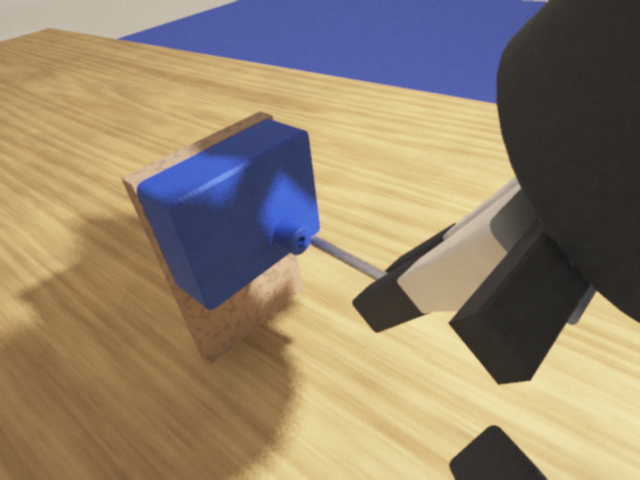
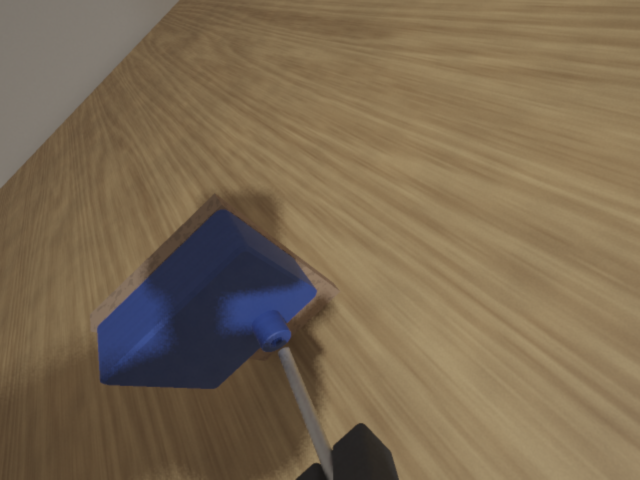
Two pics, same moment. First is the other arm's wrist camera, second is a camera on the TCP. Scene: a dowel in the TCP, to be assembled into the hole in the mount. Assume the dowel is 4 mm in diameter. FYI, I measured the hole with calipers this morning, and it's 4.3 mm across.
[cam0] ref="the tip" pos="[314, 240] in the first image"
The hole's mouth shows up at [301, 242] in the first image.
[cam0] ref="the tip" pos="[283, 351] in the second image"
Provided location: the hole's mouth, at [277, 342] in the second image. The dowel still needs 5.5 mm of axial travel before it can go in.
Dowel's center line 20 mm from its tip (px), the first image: [354, 262]
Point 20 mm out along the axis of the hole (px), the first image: [342, 263]
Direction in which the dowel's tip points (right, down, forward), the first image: [-0.67, -0.37, 0.64]
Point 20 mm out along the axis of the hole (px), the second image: [304, 394]
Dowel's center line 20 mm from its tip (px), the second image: [308, 411]
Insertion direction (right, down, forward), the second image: [-0.52, -0.59, 0.62]
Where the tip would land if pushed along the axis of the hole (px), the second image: [276, 338]
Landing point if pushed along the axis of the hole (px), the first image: [303, 235]
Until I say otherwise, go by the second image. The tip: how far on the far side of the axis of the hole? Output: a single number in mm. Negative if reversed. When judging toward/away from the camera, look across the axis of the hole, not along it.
-2.7
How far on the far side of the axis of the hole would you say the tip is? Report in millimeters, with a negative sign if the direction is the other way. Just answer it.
-2.7
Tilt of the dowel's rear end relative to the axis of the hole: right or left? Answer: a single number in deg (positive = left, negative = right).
+5
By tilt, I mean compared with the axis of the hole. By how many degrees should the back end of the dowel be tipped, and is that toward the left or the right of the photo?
5°, toward the right.
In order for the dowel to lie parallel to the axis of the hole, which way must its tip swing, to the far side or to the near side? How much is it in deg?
1° to the near side
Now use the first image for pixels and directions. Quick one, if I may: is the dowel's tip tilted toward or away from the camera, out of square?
Away
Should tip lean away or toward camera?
toward
